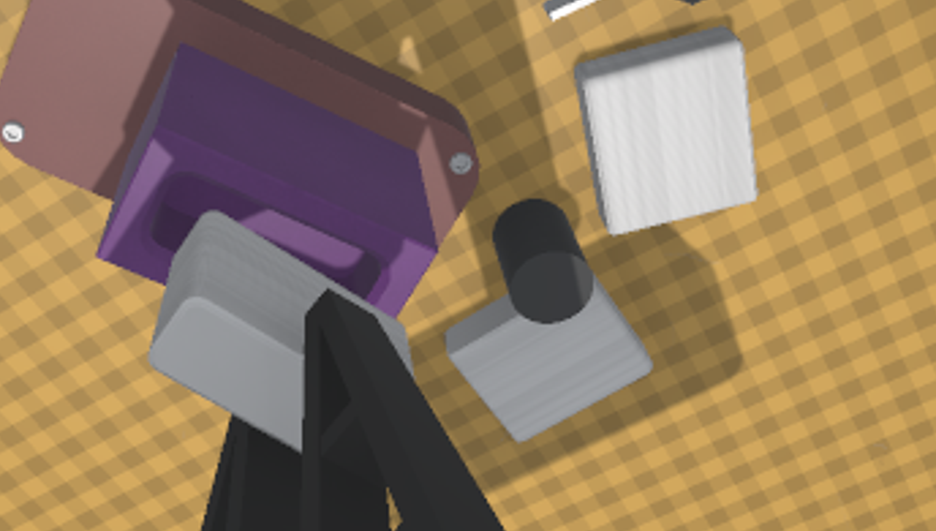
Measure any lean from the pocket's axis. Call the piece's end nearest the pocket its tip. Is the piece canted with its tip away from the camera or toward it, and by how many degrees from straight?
Tip away from the camera, 6°
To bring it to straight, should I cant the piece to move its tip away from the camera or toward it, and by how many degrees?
Tip toward the camera, 6°
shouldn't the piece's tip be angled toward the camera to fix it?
yes
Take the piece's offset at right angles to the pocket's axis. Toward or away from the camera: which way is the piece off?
Toward the camera
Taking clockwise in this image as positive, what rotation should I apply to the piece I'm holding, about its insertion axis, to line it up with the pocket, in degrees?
-8°
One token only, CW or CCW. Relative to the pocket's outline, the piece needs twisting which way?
CCW
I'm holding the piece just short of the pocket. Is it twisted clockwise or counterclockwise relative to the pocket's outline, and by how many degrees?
Clockwise, 8 degrees.
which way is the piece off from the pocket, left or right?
right
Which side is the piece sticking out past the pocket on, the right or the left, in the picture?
right
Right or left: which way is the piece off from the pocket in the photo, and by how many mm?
Right, 3.8 mm
